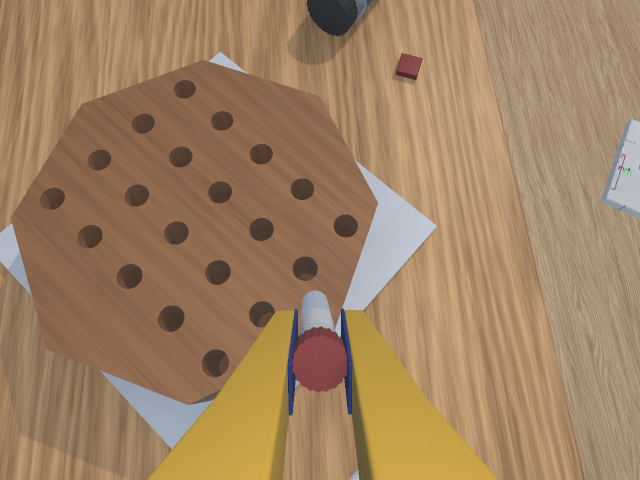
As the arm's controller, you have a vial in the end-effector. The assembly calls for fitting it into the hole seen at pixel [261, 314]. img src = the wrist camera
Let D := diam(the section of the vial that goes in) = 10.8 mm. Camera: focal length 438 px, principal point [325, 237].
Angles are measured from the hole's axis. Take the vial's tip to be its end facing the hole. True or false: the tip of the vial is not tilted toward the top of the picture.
False
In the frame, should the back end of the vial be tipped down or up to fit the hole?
up
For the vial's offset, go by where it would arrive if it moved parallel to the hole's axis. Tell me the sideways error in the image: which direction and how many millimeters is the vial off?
Right, 26.3 mm
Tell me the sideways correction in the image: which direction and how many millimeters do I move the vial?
Left, 26.3 mm
